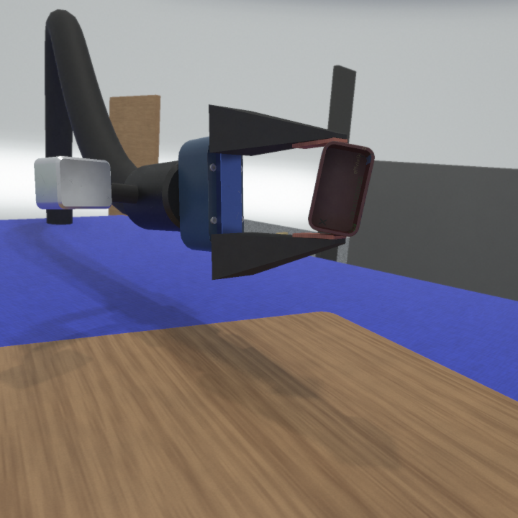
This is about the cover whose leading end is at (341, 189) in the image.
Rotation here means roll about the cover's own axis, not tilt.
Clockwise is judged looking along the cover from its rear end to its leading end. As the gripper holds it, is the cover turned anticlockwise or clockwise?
Anticlockwise
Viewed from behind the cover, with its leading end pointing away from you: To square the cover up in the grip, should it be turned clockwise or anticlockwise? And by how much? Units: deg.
12° clockwise
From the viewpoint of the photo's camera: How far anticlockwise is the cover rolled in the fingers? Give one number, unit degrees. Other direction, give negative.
-12
